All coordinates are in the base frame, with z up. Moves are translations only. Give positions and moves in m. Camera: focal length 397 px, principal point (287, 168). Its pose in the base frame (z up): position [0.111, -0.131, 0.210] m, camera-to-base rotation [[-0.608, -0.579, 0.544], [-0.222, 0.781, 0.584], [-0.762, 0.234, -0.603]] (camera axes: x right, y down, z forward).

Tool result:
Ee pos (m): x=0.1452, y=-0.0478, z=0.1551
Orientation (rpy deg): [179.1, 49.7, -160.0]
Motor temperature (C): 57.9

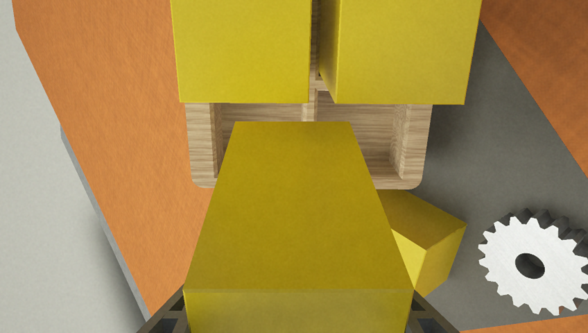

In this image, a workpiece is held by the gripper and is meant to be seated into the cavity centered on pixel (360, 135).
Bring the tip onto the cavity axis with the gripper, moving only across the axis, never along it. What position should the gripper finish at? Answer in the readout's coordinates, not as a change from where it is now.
x=0.1241, y=-0.0566, z=0.1282
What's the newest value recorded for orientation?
[179.1, 49.7, -160.0]
